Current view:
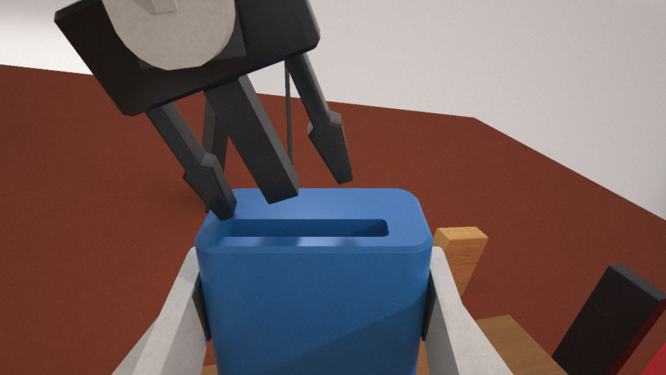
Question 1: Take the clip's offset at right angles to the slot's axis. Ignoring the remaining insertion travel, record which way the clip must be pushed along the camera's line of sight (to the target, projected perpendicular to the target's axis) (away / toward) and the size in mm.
Toward, 5.4 mm
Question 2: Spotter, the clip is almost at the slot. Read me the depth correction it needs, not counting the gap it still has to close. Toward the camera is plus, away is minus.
+5.4 mm
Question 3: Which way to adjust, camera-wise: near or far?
Near.
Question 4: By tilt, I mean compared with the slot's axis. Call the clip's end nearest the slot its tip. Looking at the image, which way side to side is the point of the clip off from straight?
Right
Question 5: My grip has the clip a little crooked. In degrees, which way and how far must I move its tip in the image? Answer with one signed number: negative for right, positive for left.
21°
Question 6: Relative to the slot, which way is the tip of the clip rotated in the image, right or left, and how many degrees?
Right, 21 degrees
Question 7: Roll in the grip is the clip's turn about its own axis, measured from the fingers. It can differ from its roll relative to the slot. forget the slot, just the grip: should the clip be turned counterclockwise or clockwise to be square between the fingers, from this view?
counterclockwise
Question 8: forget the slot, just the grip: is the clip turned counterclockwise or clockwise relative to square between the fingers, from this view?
clockwise
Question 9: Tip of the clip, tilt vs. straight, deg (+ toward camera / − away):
-9°
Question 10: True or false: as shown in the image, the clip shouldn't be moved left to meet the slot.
True
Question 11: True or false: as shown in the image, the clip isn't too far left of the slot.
False
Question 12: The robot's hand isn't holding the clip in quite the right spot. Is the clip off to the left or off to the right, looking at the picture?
It's off to the left.
